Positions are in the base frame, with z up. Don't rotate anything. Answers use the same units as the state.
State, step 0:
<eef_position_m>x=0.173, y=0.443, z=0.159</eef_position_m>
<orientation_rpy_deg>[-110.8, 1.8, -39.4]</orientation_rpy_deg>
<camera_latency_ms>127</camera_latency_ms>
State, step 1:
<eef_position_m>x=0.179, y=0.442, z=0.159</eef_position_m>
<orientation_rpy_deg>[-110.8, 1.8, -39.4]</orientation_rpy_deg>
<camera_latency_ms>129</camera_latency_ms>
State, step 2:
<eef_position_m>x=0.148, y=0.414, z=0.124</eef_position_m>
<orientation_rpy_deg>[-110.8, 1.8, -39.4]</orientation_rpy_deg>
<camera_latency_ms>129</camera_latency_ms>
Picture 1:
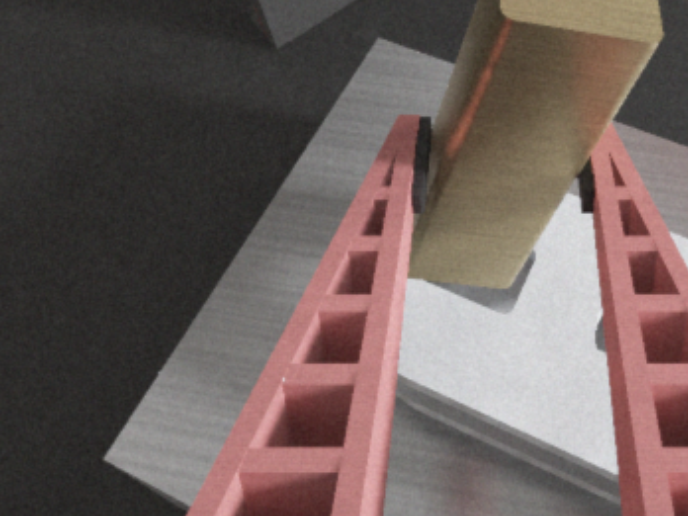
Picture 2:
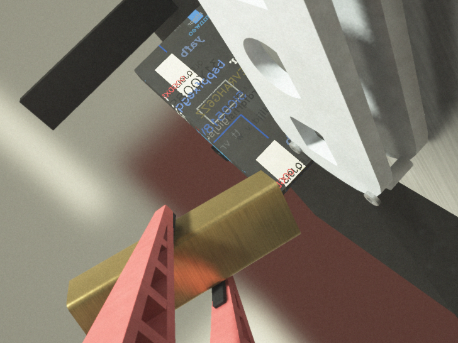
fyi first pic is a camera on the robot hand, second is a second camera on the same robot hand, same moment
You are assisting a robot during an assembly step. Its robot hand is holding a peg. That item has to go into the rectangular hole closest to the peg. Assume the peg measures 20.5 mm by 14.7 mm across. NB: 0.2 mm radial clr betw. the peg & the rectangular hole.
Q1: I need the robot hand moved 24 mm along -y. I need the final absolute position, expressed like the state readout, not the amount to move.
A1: x=0.148, y=0.390, z=0.124
